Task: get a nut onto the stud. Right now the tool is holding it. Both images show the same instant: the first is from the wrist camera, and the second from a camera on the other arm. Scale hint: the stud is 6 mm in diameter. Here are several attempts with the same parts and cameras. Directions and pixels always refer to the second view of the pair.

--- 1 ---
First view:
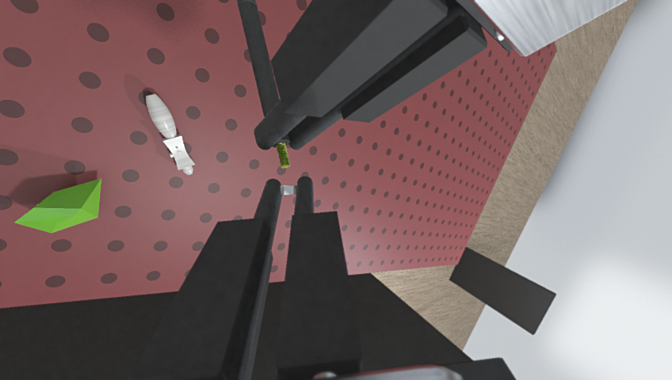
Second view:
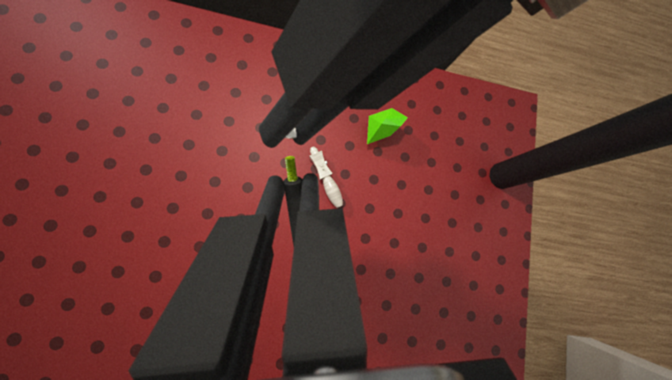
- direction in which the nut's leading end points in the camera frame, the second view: [0.01, 0.99, 0.16]
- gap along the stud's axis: 12 mm

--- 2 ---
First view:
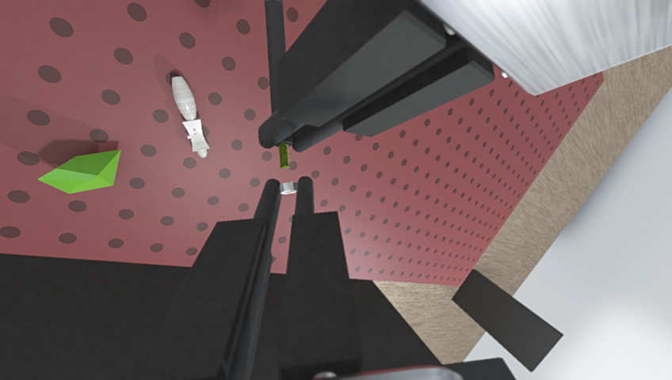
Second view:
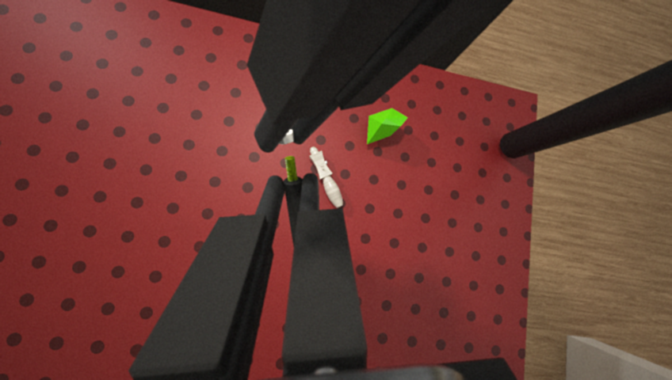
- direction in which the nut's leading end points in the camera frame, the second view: [0.09, 0.84, 0.54]
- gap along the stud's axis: 10 mm

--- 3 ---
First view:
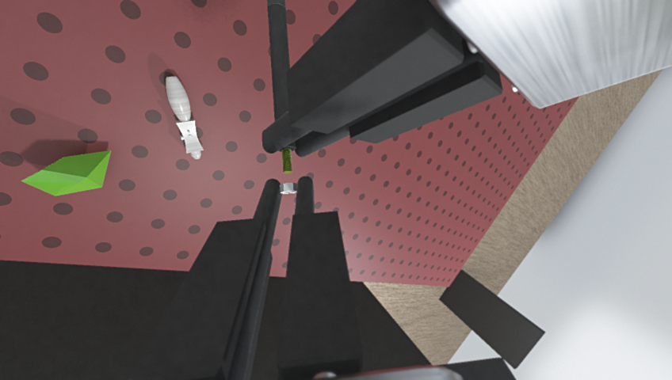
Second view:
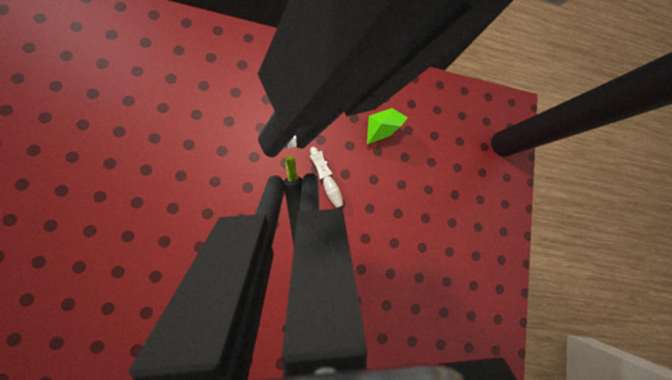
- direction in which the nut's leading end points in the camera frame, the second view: [0.04, 0.88, 0.47]
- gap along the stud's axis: 7 mm

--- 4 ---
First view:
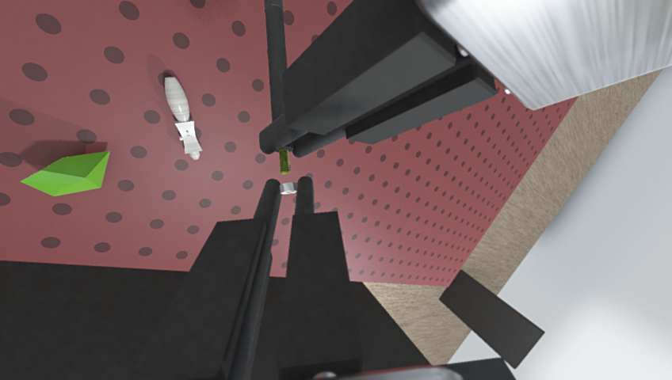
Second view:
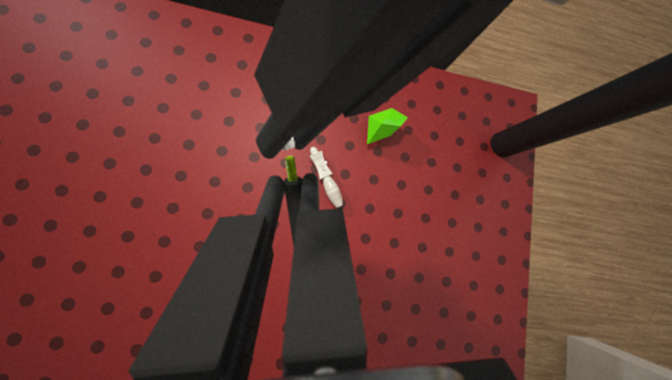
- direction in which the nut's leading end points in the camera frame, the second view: [0.09, 0.85, 0.51]
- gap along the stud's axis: 7 mm
